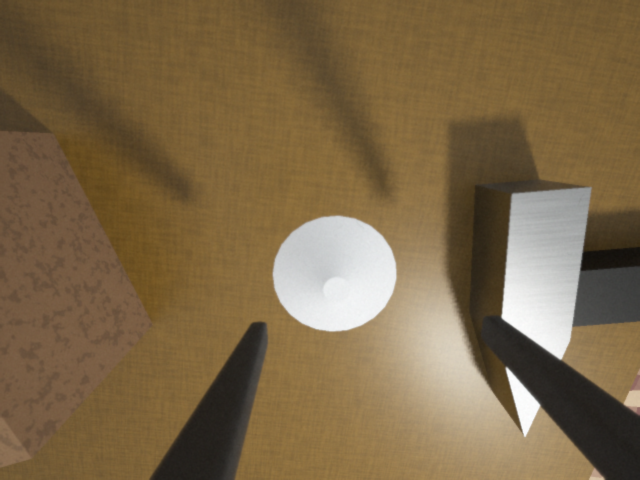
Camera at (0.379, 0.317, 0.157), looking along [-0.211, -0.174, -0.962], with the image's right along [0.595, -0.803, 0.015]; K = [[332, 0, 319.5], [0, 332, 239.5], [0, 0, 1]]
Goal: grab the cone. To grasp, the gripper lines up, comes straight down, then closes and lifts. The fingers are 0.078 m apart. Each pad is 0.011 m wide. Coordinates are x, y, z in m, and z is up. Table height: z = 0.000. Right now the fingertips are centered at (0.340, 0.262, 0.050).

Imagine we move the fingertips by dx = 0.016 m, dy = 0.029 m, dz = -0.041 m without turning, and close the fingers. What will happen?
The fingers miss it, and close on air.

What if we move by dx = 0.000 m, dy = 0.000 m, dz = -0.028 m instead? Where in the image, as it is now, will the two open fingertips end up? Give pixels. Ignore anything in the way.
(276, 298) and (451, 293)

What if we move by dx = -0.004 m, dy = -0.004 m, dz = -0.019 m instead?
(276, 320) and (460, 315)
